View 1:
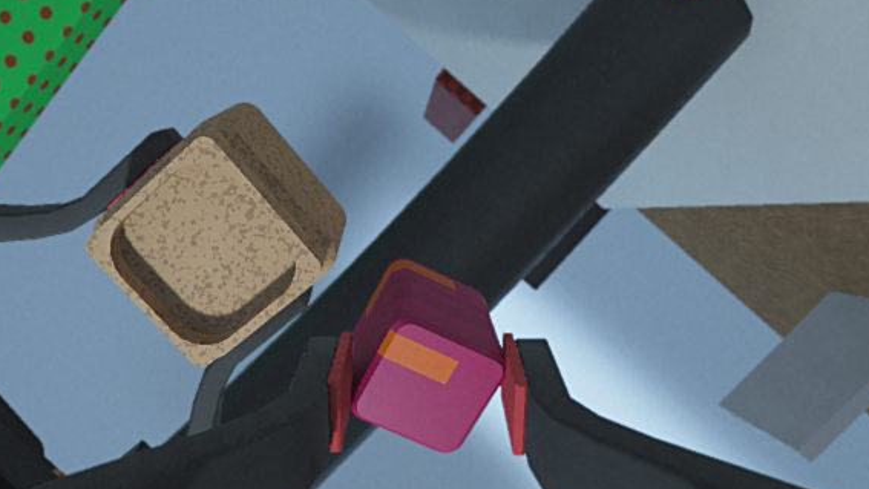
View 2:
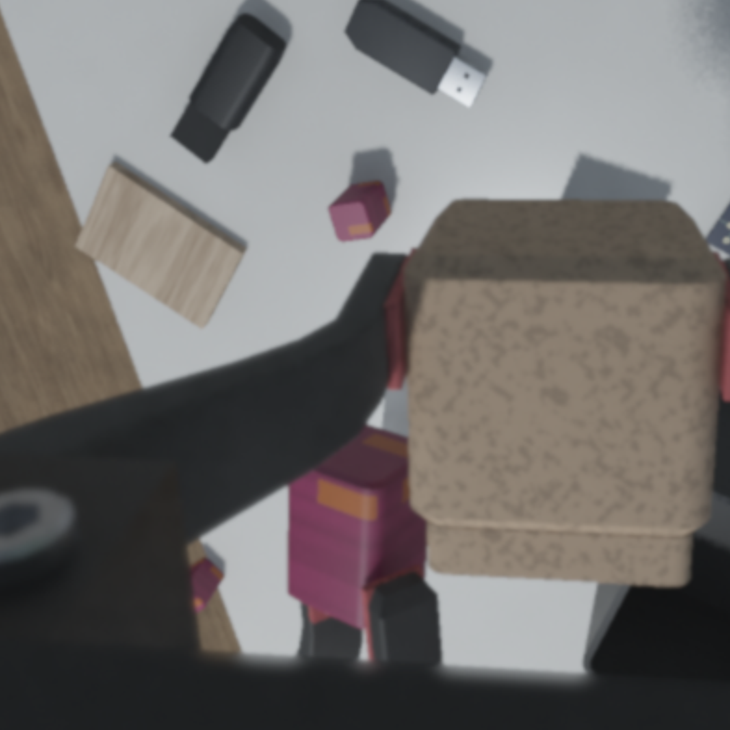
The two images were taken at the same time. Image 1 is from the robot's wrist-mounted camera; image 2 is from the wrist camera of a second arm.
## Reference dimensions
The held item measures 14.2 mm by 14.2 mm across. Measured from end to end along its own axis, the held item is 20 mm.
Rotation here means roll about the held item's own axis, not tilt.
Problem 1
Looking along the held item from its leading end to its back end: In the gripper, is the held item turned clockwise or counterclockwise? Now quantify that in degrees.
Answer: counterclockwise, 27.8°
